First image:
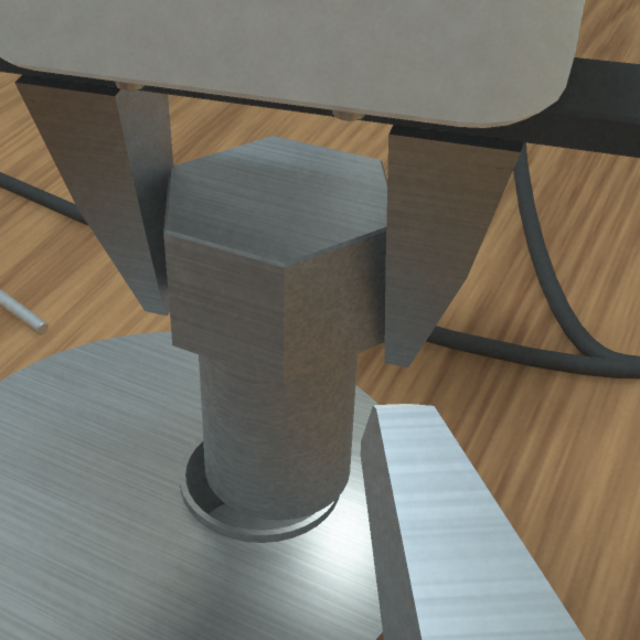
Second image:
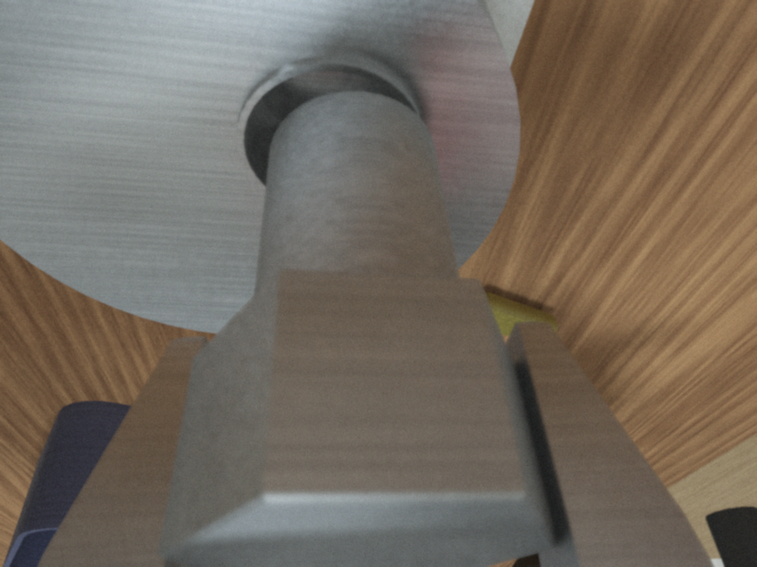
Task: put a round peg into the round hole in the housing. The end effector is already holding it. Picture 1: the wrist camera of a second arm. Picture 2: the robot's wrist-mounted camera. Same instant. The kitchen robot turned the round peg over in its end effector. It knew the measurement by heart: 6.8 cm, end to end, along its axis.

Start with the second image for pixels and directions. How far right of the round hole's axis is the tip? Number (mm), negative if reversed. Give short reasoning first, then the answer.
Tip at (353,164), round hole at (331,149)
Gap along the axis ≈ 4.2 mm
Pushed straight in, it lands at (352,151)
Its miss has a component of 21.3 px right
Scale that way ≈ 5.17 px/mm
Offset = 21.3 / 5.17 = 4.1 mm
=> 4.1
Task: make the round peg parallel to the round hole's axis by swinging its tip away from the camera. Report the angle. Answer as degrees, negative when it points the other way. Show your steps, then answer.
If it were straight, the round peg would be seen about 40° from end-on
It's seen about 40° from end-on
Its rear end leans 40 - 40 = 0°
=> 0
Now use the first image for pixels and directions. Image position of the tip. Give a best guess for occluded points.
(277,465)
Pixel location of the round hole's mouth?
(260,472)
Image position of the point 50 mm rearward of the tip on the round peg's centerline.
(277,275)
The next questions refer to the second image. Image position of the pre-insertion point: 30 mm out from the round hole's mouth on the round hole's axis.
(331,269)
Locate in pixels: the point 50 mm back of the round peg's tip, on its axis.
(363,409)
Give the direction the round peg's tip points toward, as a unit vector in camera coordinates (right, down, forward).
[-0.05, -0.79, 0.62]
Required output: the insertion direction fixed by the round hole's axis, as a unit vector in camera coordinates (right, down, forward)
[-0.05, -0.79, 0.62]
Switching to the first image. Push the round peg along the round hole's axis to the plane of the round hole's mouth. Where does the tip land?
(277,478)
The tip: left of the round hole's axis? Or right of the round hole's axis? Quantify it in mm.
right, 3.7 mm
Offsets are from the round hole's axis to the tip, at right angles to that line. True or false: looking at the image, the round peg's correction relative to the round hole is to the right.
False
